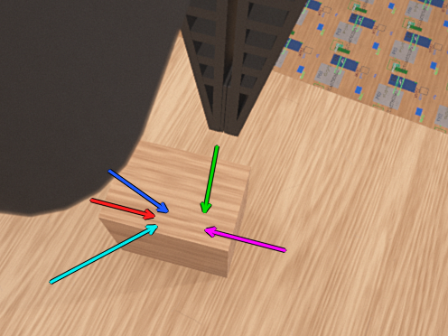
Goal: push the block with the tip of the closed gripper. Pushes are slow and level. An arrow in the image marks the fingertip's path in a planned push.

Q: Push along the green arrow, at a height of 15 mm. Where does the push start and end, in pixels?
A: From [217, 146] to [204, 211]

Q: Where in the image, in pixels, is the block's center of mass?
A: [181, 211]

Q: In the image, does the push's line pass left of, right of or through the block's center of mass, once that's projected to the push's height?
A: Right of it

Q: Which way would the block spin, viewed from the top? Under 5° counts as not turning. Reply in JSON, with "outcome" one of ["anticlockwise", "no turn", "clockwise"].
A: {"outcome": "clockwise"}
